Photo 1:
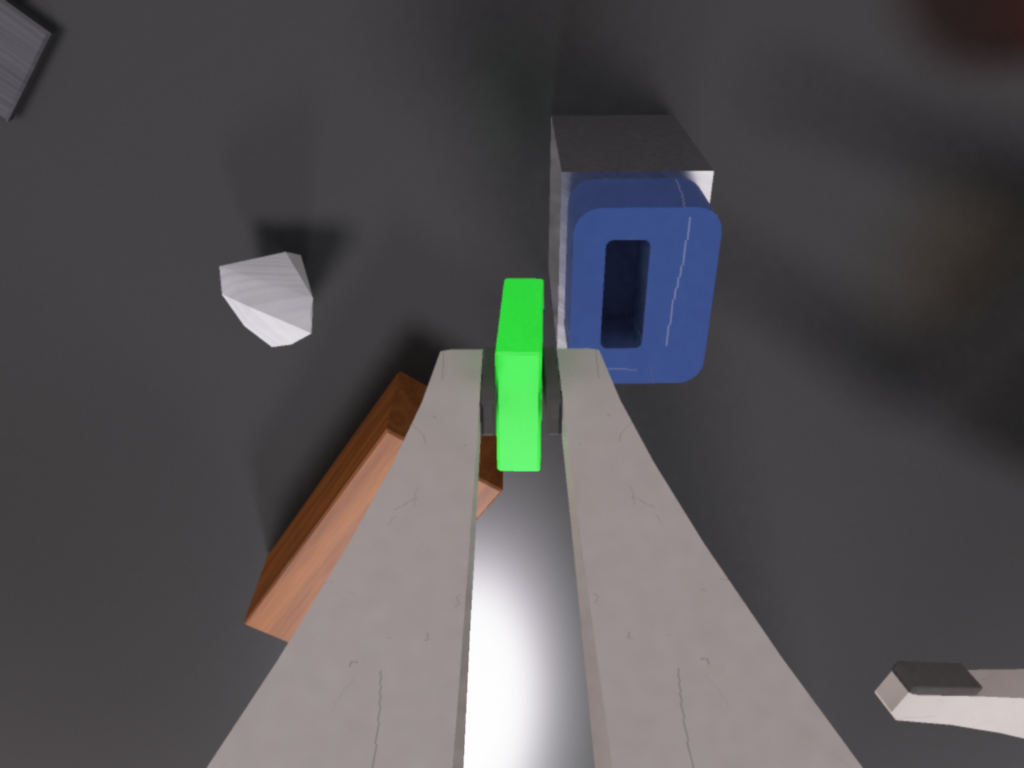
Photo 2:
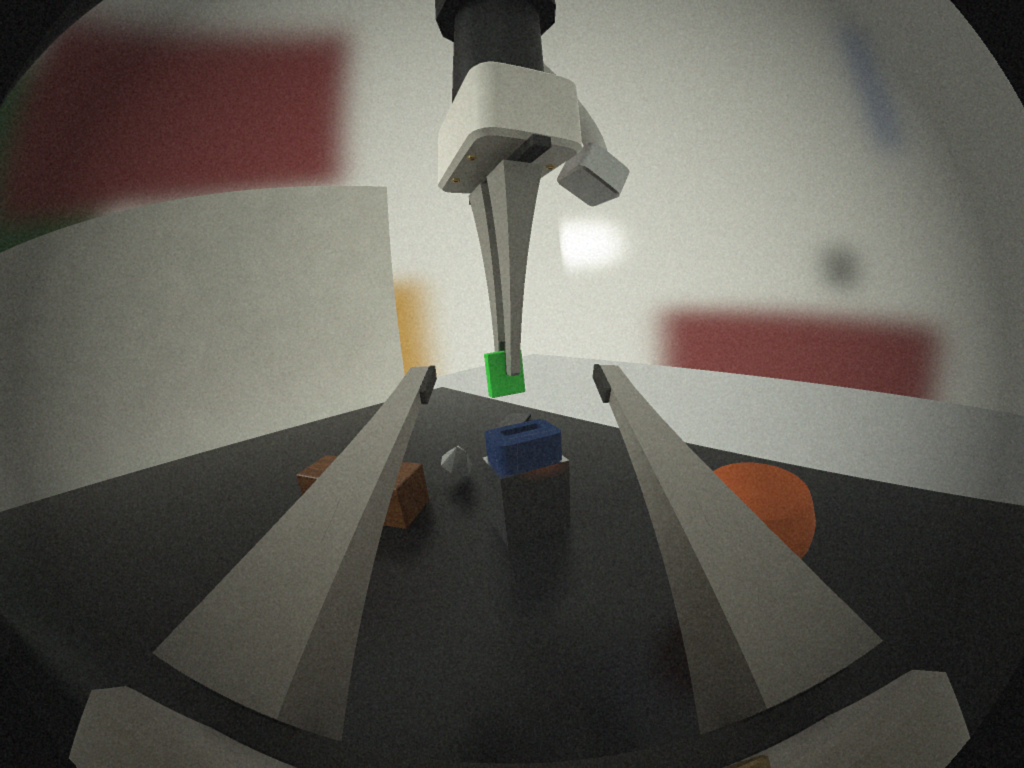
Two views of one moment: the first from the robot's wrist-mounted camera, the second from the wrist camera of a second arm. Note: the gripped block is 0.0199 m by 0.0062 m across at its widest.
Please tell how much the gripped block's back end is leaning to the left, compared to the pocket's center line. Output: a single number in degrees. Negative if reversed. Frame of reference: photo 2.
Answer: 1
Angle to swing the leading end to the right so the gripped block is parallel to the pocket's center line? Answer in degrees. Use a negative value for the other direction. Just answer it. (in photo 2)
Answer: -1
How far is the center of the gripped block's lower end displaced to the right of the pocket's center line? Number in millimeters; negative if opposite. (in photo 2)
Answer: -6.0
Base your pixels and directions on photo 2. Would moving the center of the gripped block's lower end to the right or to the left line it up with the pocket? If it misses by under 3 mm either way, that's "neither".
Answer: right
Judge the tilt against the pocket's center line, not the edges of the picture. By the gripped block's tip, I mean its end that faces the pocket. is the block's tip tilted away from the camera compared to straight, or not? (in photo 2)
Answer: no
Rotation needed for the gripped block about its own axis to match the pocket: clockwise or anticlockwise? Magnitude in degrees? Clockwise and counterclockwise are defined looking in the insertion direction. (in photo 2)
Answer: 0°
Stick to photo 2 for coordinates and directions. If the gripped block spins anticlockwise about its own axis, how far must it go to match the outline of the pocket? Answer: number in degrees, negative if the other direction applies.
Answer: 0
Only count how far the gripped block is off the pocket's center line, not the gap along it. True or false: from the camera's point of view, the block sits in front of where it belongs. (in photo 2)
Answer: False
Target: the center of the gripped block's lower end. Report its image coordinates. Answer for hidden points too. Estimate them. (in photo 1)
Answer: (523, 333)
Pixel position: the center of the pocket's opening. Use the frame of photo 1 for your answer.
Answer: (624, 296)
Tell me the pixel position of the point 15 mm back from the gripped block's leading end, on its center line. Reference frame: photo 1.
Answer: (520, 381)
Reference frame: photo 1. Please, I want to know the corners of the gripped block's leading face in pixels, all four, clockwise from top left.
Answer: (504, 277), (543, 277), (542, 385), (505, 384)
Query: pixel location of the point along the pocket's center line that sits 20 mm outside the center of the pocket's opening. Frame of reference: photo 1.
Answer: (640, 351)
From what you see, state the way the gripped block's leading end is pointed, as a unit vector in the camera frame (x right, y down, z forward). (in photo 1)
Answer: [0.04, -0.53, 0.85]
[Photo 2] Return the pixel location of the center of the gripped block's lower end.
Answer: (507, 394)
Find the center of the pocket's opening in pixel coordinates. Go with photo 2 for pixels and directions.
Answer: (521, 429)
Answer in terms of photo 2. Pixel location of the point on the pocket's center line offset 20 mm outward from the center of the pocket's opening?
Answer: (518, 392)
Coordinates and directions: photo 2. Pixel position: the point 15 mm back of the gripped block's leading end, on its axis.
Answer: (504, 367)
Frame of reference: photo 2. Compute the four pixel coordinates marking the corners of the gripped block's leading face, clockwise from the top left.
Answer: (488, 396), (521, 390), (525, 392), (492, 398)
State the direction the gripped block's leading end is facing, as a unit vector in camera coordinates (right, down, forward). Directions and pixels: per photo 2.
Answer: [0.10, 0.98, 0.18]
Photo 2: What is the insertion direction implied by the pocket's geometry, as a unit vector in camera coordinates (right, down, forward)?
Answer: [0.09, 0.97, 0.23]
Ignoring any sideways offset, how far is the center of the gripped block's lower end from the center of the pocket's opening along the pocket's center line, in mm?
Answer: 14.8 mm
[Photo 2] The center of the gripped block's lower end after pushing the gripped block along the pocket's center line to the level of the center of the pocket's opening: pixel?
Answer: (509, 419)
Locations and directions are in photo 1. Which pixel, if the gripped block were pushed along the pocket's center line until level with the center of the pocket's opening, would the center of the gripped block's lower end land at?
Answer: (522, 293)
